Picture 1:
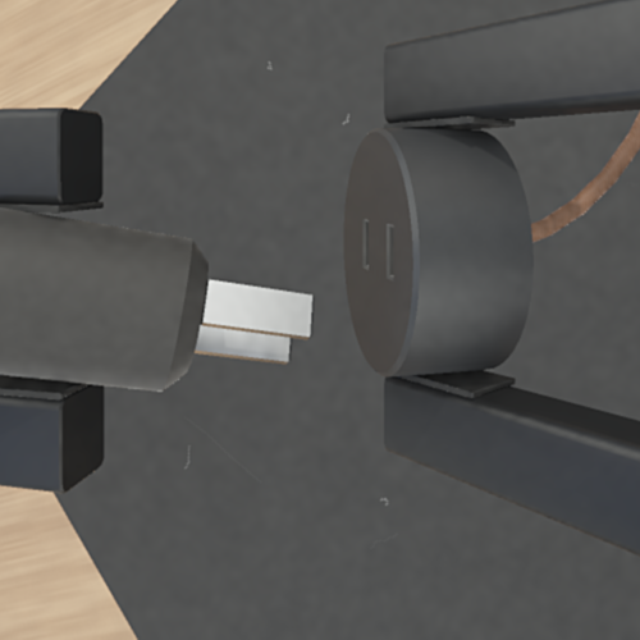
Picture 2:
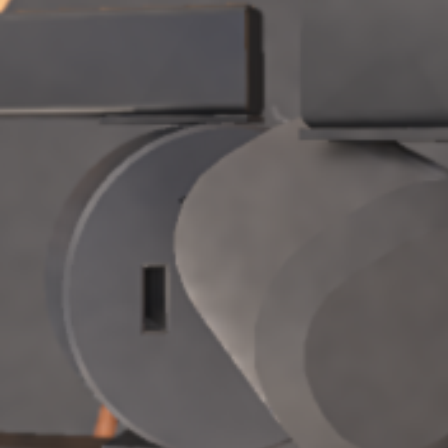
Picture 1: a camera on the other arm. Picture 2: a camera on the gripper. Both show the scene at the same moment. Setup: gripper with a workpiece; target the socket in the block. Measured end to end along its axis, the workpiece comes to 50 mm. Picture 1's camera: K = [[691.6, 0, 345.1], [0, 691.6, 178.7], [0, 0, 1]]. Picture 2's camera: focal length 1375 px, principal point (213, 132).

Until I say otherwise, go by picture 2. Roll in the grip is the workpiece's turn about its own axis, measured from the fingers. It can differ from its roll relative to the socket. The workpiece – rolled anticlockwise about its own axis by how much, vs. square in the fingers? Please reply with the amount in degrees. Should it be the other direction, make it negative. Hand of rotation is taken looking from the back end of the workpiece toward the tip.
31
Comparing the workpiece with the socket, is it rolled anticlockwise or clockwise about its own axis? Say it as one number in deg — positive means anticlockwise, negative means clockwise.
30
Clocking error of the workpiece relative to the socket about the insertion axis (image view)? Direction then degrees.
CCW 30 deg
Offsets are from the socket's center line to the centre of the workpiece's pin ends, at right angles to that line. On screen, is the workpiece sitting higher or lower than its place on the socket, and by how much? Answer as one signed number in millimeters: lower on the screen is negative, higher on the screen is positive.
+12.7 mm
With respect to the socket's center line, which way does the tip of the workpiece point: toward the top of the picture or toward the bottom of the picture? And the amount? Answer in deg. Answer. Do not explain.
up, 11°
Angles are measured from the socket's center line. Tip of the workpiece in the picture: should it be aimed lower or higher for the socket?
lower
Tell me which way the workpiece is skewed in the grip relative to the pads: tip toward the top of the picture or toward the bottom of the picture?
up
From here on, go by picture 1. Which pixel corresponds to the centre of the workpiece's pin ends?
(301, 331)
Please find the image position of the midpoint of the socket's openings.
(377, 247)
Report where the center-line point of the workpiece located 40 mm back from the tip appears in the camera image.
(22, 293)
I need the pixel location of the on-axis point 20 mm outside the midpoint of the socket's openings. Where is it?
(248, 251)
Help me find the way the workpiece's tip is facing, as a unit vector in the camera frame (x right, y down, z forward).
[0.95, 0.19, 0.25]
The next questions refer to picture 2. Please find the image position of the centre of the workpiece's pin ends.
(247, 190)
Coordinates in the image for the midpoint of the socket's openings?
(209, 296)
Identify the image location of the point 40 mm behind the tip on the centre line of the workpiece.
(376, 301)
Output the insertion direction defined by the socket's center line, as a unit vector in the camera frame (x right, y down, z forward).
[-0.24, 0.01, 0.97]
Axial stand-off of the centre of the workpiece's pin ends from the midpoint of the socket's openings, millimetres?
11.8 mm
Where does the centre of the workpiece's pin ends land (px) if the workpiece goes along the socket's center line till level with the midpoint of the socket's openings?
(220, 186)
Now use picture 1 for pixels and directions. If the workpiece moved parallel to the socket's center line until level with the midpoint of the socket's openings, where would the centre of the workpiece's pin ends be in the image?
(374, 327)
